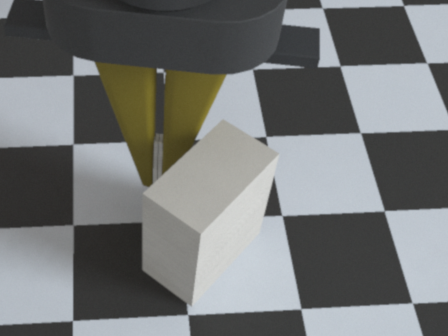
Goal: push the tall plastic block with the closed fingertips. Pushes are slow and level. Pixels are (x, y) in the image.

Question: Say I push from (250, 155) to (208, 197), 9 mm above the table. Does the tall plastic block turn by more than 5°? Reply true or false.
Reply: true
